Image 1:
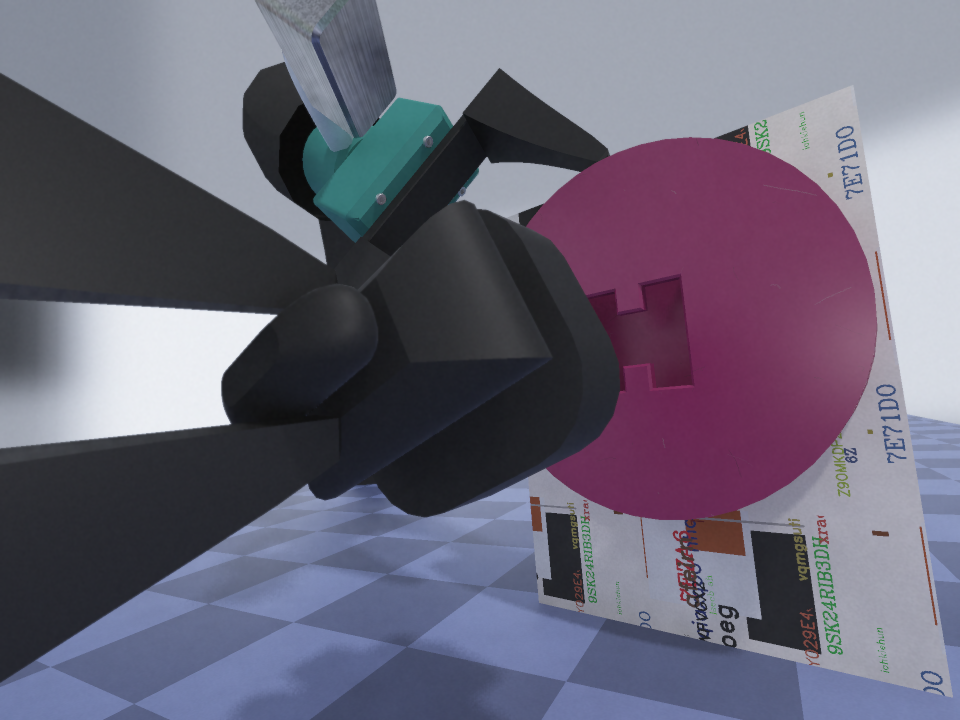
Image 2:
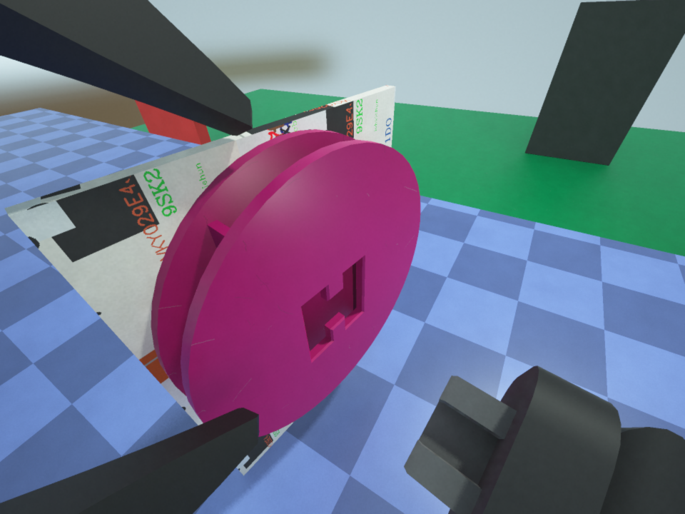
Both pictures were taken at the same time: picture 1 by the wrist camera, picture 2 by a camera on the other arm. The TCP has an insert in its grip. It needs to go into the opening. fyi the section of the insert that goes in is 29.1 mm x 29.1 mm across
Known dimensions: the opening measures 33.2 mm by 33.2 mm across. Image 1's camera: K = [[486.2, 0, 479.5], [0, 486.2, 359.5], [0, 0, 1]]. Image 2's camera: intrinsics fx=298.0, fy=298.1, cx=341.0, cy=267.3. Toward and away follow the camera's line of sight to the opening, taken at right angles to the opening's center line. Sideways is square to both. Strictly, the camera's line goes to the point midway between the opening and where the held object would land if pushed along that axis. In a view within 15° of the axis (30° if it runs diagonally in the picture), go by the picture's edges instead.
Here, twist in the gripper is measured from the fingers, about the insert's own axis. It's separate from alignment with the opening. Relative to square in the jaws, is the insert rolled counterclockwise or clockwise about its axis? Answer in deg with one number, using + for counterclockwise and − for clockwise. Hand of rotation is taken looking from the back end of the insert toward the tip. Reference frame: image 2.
29
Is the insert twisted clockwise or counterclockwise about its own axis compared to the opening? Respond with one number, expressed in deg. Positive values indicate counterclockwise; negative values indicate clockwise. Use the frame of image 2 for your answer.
23
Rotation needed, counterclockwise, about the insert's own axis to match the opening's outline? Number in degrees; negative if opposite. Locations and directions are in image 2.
-23
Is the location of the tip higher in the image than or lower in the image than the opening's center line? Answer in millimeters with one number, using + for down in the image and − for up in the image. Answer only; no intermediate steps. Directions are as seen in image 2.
13.3
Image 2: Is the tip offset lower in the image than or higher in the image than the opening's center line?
Lower
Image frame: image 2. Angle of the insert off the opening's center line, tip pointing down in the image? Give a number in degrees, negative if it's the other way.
2
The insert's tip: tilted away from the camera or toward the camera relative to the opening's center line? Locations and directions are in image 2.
Toward
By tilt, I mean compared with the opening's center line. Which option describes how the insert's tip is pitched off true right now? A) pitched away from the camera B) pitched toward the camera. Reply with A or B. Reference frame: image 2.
B
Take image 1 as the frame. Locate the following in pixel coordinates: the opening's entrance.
[632, 338]
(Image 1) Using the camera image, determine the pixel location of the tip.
[524, 367]
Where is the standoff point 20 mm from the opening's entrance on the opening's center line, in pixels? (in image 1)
[605, 334]
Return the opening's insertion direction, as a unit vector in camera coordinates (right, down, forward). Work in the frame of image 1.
[0.64, 0.02, 0.77]
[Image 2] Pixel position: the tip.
[429, 420]
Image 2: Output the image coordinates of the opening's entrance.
[337, 309]
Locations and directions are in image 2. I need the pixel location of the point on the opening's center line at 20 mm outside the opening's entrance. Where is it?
[378, 336]
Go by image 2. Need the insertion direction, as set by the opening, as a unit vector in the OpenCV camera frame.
[-0.75, -0.42, 0.51]
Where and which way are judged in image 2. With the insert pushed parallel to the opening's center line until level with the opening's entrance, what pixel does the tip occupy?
[321, 339]
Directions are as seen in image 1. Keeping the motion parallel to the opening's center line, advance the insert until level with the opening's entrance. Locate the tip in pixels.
[605, 369]
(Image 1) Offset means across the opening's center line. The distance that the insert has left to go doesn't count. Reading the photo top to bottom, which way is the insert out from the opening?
Toward the bottom
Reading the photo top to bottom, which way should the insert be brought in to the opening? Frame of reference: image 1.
Toward the top
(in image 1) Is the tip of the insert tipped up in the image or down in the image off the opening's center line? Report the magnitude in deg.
0 degrees
